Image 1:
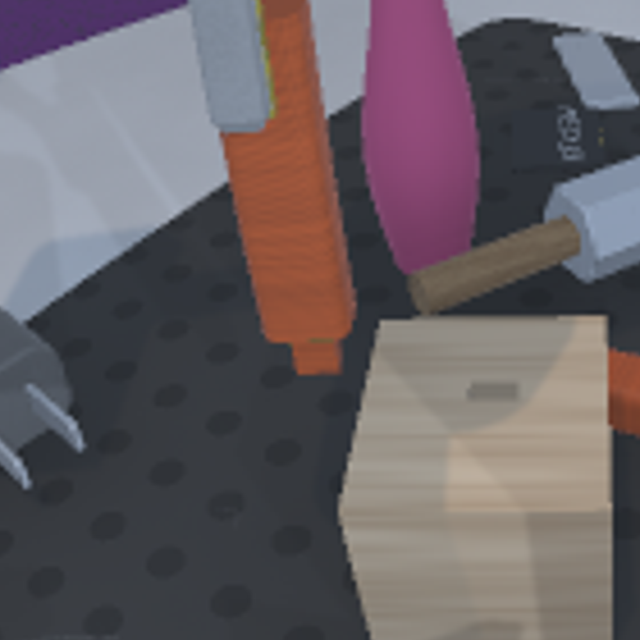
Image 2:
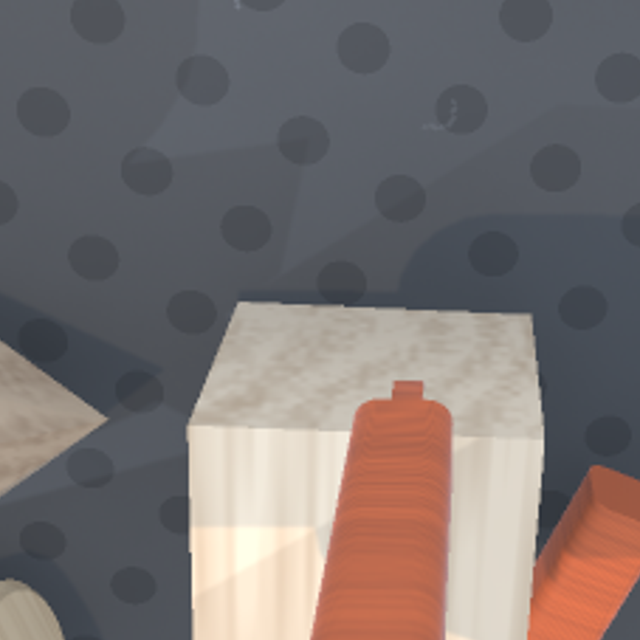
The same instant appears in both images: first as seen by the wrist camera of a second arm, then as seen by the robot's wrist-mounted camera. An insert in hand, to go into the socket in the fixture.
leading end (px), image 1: (320, 366)
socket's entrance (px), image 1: (494, 390)
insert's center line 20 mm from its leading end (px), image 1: (297, 257)
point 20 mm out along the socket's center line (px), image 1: (484, 280)
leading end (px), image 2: (408, 404)
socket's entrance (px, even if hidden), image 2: (389, 568)
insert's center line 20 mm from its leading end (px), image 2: (395, 516)
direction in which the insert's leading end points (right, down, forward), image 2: [-0.01, -0.31, 0.95]
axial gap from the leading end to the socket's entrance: 3.7 mm
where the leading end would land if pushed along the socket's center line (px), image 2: (410, 387)
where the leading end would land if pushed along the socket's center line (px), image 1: (324, 385)

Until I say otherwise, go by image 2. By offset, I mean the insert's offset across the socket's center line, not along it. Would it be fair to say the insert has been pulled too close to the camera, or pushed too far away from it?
pulled

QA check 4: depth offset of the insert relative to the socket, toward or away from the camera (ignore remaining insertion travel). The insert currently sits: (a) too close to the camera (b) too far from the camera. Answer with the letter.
a

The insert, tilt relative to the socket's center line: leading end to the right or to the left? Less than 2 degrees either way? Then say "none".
none

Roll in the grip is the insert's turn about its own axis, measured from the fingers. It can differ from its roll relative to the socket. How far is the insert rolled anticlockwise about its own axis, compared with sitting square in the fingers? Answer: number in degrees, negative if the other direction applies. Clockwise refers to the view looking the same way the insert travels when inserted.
0

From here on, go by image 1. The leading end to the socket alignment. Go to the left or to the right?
right

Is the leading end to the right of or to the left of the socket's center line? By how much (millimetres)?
25.3 mm left
